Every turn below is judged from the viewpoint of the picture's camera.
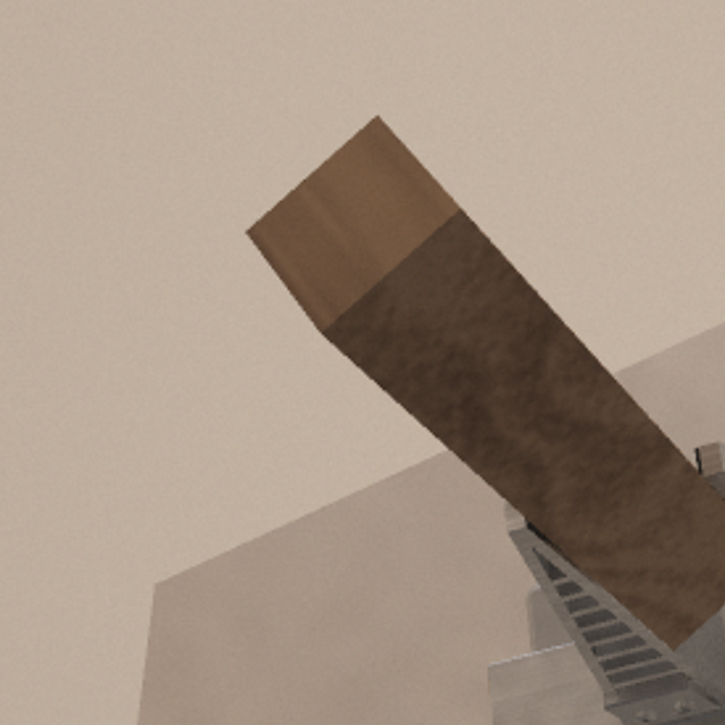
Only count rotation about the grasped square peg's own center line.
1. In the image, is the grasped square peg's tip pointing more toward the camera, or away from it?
Toward
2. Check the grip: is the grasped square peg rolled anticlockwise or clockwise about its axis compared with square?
Anticlockwise
